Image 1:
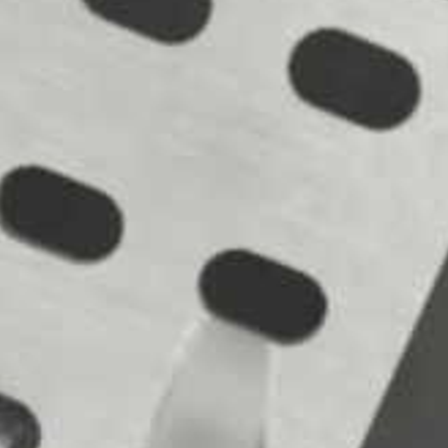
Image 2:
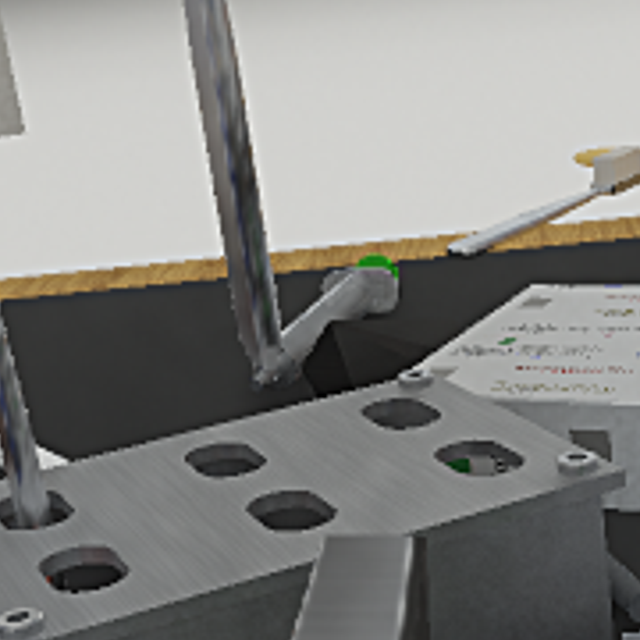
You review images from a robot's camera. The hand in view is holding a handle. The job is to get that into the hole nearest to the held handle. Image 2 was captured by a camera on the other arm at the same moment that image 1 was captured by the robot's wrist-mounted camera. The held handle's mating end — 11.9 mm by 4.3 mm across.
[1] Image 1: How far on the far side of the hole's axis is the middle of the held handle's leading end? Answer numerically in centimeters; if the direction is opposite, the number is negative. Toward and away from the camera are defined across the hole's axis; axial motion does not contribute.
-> -0.12
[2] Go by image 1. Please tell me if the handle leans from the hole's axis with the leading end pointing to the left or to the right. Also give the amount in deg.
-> 0°
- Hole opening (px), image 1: (262, 297)
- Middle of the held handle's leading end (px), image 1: (233, 336)
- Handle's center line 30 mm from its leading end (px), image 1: (211, 426)
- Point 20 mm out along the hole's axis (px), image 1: (254, 340)
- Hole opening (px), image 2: (291, 510)
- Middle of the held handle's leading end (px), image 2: (264, 363)
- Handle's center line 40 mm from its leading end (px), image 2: (221, 101)
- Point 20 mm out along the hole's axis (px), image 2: (271, 391)
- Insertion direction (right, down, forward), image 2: [0.10, 0.91, 0.41]
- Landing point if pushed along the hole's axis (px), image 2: (288, 504)
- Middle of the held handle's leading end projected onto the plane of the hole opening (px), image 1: (245, 285)
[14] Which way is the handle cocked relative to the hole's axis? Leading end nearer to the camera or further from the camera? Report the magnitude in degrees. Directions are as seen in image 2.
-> 0°
